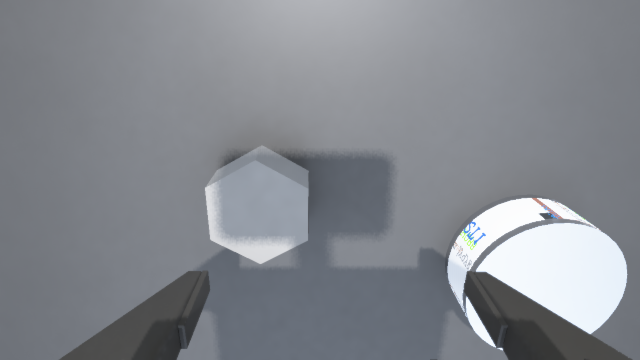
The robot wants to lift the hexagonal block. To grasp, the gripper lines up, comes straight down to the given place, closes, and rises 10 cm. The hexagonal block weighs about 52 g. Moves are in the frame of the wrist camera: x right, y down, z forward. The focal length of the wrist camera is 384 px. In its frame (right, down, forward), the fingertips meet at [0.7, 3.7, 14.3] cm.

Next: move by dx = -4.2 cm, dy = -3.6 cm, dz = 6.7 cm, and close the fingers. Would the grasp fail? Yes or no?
No

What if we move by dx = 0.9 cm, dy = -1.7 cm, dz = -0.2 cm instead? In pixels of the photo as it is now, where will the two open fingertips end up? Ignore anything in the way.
[232, 233] and [490, 234]

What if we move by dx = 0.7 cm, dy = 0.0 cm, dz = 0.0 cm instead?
[228, 279] and [483, 280]

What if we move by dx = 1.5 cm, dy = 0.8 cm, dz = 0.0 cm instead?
[249, 300] and [504, 300]

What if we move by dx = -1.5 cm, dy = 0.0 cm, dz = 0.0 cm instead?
[169, 279] and [425, 280]
